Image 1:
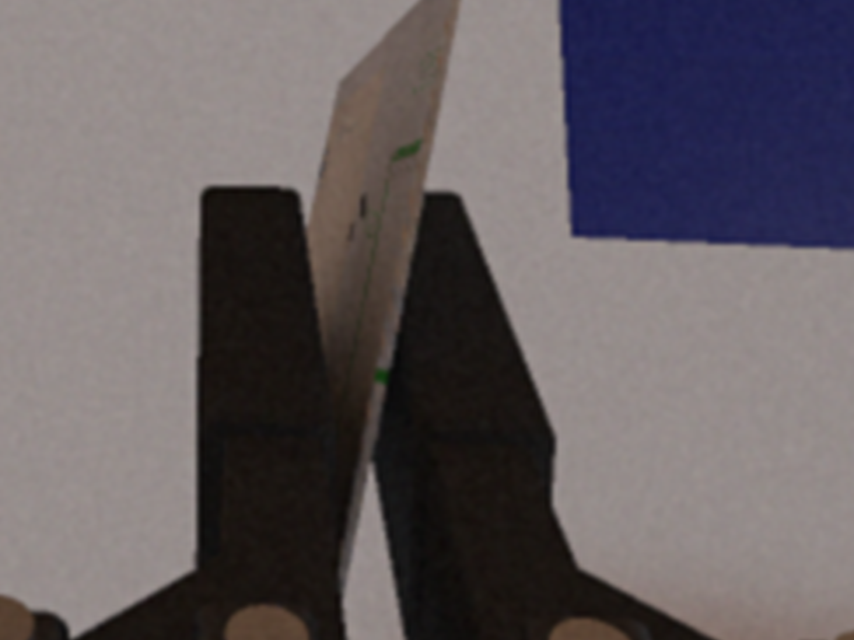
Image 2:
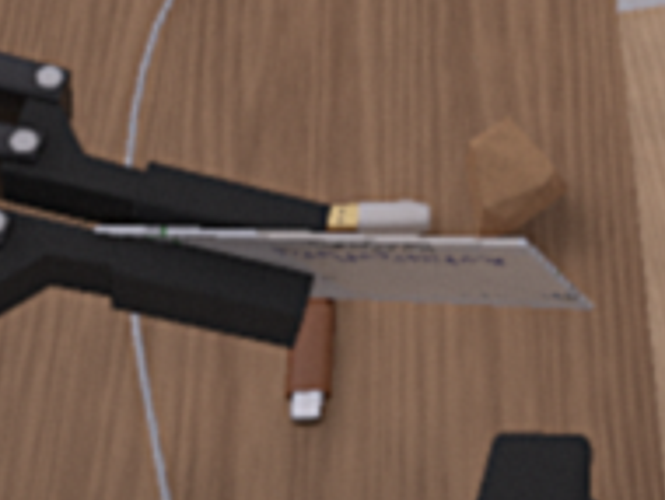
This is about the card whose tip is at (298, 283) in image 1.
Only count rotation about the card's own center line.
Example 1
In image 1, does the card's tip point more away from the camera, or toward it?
Away
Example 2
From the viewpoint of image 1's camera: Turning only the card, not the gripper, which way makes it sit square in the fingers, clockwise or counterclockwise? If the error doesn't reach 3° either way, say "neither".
Counterclockwise
